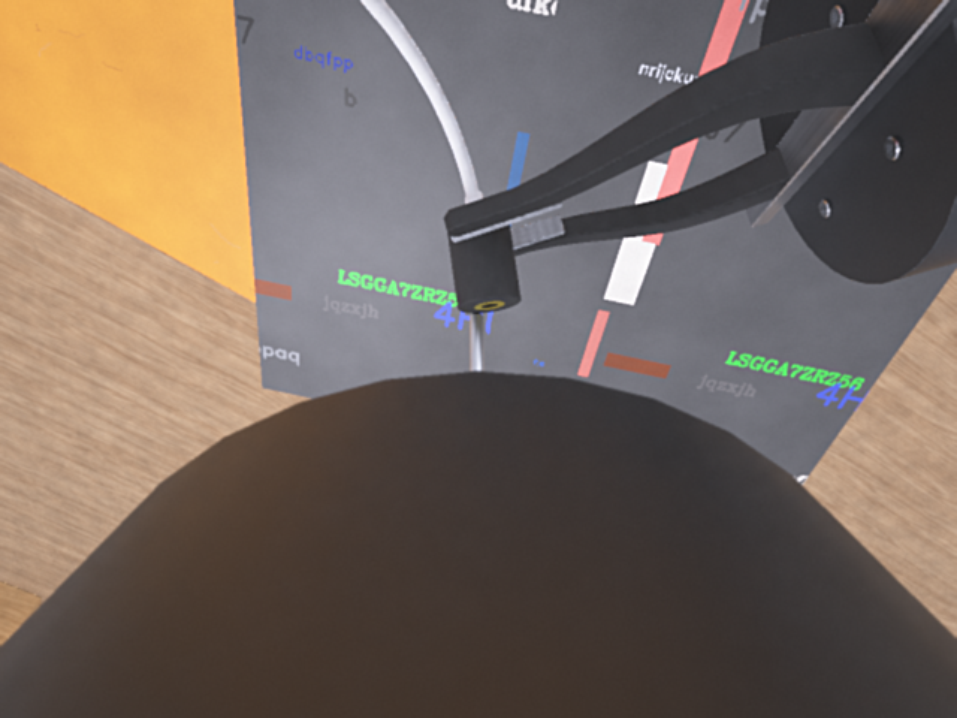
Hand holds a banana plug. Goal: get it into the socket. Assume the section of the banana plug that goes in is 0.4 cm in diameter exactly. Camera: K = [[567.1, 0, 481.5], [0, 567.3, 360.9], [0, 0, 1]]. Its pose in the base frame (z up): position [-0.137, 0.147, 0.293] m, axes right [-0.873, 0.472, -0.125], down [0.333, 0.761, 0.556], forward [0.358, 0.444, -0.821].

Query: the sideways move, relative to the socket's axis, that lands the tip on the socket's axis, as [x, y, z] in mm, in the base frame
[-6.0, -2.5, 4.4]
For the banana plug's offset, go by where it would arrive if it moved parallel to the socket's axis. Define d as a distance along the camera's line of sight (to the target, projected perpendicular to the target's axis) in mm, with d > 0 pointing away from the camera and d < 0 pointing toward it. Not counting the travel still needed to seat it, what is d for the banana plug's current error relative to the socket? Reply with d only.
6.9
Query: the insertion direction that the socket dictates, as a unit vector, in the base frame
[-0.16, -0.75, -0.64]
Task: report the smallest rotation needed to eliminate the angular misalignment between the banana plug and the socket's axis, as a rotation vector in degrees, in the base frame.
[-15, 1, 2]
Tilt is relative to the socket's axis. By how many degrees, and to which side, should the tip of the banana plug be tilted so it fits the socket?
6.5° to the left
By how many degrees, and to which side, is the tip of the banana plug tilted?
6.5° to the right
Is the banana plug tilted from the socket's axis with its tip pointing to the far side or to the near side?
Far side
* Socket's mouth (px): [489, 305]
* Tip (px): [476, 315]
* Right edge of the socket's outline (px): [498, 304]
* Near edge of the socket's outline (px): [489, 303]
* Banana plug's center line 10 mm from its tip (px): [477, 348]
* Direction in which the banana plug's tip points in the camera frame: [-0.01, -0.93, 0.37]
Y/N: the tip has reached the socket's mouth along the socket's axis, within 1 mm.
Yes
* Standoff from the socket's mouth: 0.5 mm
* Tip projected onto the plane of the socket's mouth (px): [476, 313]
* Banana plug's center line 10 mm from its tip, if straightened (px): [481, 350]
